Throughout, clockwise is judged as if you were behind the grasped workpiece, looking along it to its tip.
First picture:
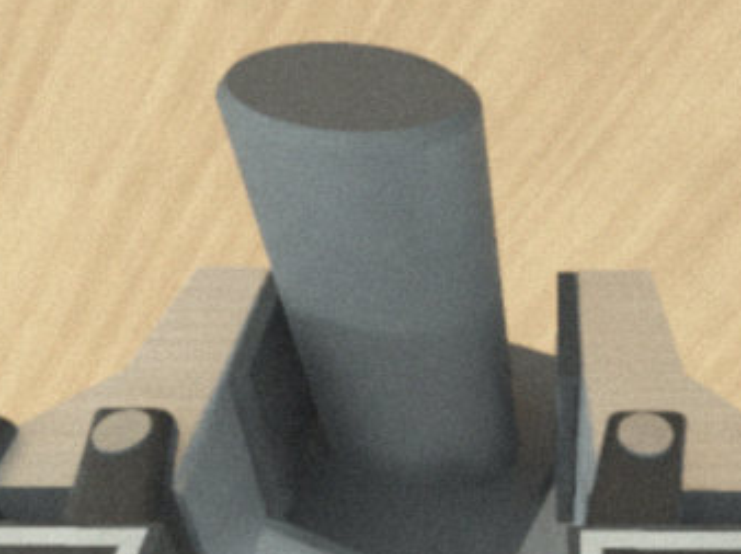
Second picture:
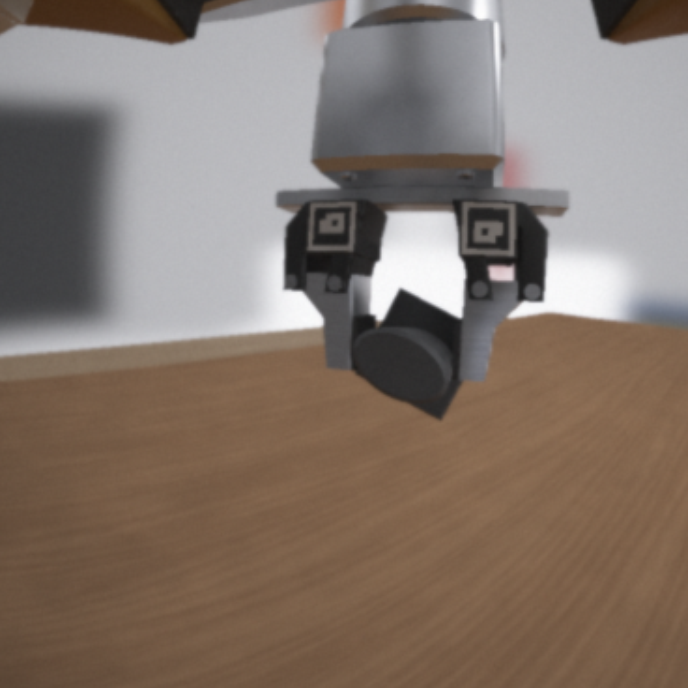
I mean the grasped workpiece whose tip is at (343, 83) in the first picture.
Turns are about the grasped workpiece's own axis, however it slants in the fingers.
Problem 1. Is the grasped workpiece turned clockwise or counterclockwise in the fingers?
counterclockwise

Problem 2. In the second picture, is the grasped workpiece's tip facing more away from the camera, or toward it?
toward

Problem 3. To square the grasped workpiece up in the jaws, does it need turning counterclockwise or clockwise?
clockwise
